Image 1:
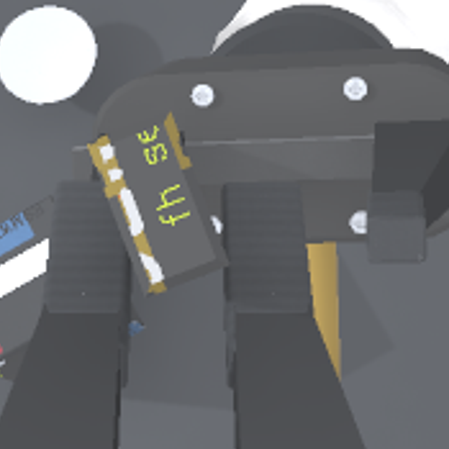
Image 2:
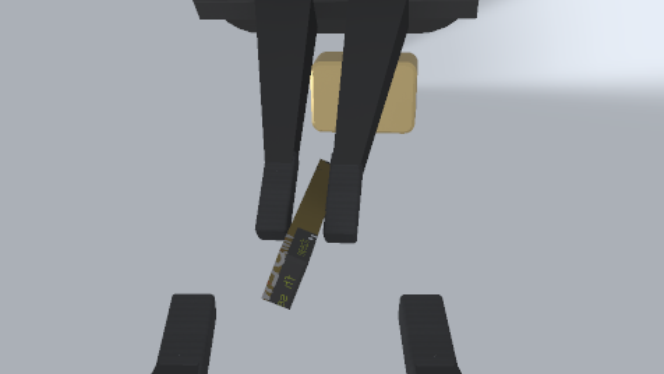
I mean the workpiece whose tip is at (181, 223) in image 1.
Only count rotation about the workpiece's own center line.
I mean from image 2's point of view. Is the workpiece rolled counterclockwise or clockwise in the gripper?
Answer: clockwise
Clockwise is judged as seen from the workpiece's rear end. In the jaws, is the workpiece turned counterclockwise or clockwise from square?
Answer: counterclockwise
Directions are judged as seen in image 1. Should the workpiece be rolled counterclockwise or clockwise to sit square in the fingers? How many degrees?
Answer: clockwise, 21°
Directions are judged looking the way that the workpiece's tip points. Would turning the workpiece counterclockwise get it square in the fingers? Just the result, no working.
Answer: no
